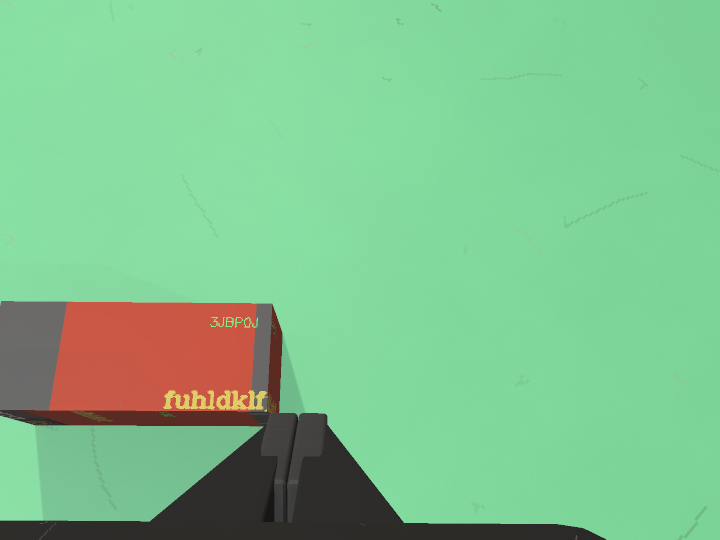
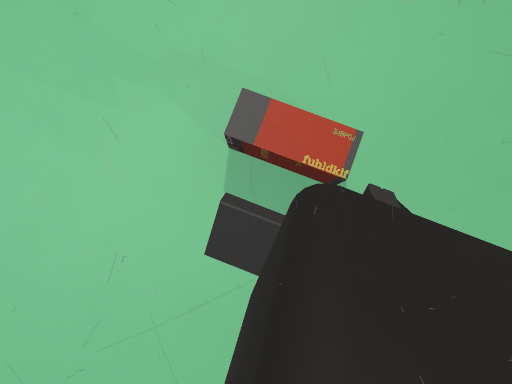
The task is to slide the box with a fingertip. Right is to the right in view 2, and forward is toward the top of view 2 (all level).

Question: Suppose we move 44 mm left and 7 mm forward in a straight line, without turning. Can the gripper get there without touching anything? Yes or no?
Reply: Yes
